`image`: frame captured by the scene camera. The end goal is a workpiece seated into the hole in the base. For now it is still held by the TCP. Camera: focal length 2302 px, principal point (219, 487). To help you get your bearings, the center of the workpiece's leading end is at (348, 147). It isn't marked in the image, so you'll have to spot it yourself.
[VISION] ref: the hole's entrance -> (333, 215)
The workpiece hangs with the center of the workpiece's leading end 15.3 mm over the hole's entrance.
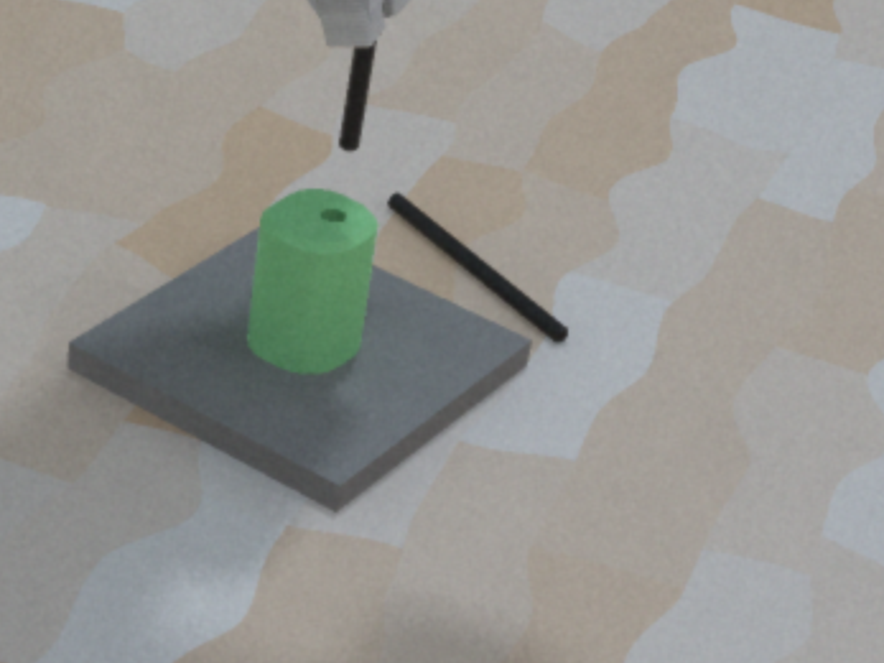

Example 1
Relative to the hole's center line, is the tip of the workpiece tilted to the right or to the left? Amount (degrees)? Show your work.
Tip at (348, 147)
20 mm back along its center line: (362, 59)
If it were straight, that would be at (361, 53)
The difference has a component of 2.5 px to the right
At about 5.37 px/mm, that's 2.5 / 5.37 = 0.5 mm
Its rear end leans asin(0.5 / 20) = 1° that way, so its tip points to the left
Answer: 1° left
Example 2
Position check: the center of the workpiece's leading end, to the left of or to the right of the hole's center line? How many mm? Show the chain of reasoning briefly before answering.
Tip at (348, 147), hole at (333, 215)
Gap along the axis ≈ 15.3 mm
Pushed straight in, it lands at (339, 216)
Its miss has a component of 5.8 px to the right
Scale that way ≈ 5.1 px/mm
Offset = 5.8 / 5.1 = 1.1 mm
Answer: 1.1 mm right
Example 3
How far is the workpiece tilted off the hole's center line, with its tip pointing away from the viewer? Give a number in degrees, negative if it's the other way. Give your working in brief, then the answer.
If it were straight, the workpiece would be seen about 61° from end-on
It's seen about 55° from end-on
Its rear end leans 61 - 55 = 6° toward the viewer, so its tip points away from the viewer
Answer: 6
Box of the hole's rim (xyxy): [320, 208, 346, 221]
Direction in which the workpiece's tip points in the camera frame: [-0.09, 0.72, 0.69]
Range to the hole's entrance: 45.5 cm
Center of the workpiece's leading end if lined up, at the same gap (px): (342, 146)
